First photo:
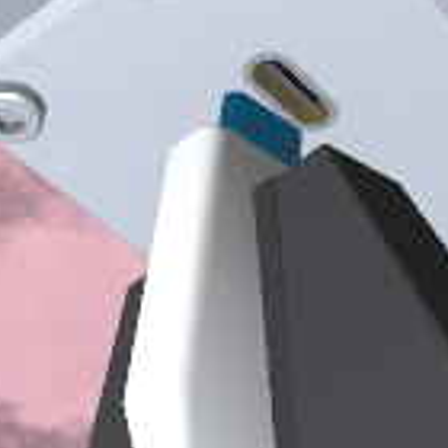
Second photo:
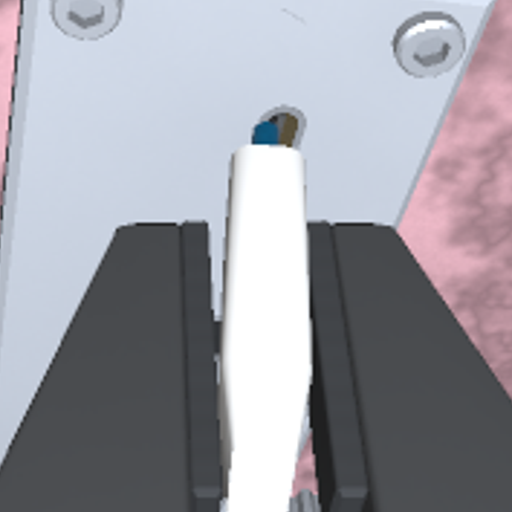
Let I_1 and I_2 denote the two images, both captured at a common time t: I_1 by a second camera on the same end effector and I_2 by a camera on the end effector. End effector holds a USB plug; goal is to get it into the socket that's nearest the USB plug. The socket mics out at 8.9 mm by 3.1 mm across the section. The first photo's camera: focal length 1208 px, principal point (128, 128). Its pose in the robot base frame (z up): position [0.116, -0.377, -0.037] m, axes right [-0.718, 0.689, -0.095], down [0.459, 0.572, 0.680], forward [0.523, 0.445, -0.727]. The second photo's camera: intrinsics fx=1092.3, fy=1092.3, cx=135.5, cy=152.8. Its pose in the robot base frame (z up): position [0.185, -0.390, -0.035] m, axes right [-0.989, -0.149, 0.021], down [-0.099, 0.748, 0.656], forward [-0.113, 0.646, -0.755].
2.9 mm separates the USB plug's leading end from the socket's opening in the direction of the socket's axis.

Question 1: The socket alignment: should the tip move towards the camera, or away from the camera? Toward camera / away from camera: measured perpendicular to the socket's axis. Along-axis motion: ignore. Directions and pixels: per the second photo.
away
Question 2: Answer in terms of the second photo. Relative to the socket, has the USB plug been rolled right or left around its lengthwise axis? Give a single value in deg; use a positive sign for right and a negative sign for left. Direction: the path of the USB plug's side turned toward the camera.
-9
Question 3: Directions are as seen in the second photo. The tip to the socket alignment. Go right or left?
right
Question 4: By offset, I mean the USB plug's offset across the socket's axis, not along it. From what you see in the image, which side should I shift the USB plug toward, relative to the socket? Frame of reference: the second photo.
The right
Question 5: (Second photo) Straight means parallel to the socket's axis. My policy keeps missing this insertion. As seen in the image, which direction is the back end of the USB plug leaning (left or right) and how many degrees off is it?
Left, 7 degrees
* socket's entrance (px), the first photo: (291, 93)
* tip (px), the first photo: (262, 115)
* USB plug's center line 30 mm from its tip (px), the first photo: (225, 430)
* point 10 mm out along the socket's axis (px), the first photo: (291, 173)
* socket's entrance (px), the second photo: (275, 147)
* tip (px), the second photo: (263, 153)
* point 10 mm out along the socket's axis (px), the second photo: (288, 217)
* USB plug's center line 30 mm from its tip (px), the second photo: (260, 413)
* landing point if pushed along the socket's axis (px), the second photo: (260, 133)
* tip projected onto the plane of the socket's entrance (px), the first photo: (263, 93)
